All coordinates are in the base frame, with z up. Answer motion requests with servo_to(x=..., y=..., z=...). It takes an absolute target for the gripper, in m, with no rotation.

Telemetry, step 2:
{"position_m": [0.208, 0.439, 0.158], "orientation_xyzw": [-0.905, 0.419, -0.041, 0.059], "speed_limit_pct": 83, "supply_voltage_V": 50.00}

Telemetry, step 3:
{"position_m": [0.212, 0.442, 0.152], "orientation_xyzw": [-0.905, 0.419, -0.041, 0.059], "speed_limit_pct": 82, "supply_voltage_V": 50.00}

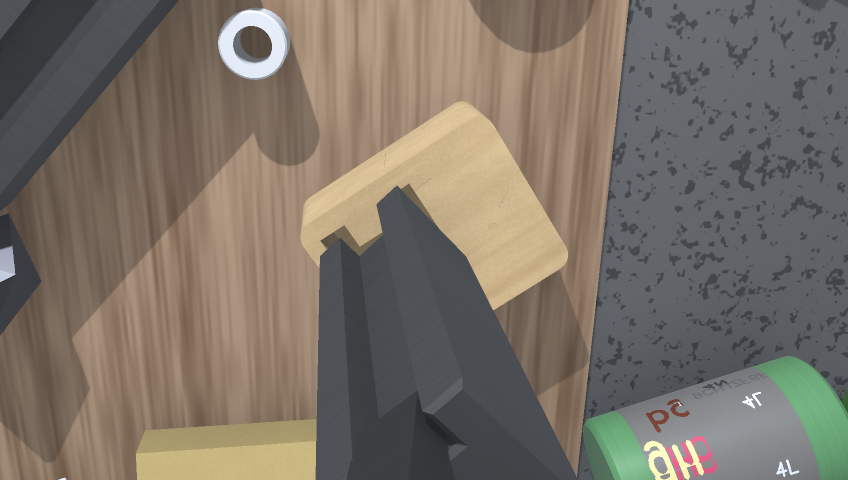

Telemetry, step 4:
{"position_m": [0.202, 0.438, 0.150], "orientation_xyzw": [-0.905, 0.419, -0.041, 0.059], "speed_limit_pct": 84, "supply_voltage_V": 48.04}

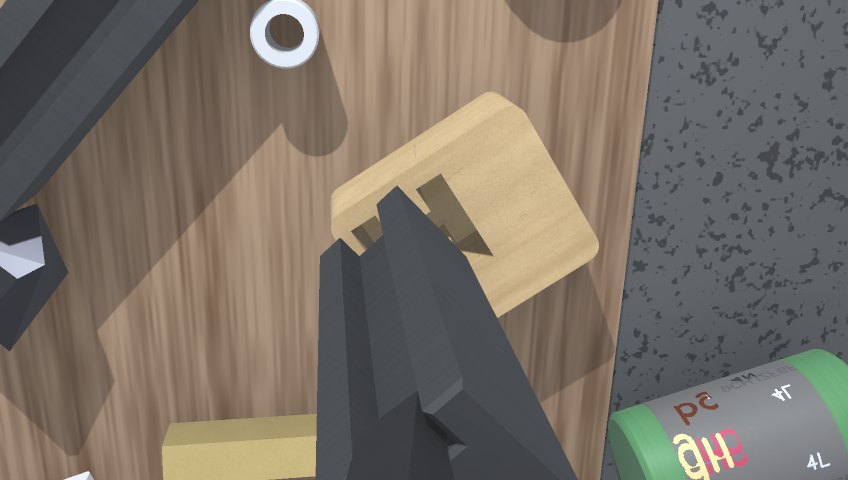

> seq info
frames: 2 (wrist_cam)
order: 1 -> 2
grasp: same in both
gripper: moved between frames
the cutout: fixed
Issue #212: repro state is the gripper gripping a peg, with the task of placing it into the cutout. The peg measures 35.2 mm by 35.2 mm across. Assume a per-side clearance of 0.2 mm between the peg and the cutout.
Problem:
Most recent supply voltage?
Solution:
48.04 V
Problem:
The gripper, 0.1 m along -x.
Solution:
servo_to(x=0.102, y=0.438, z=0.150)
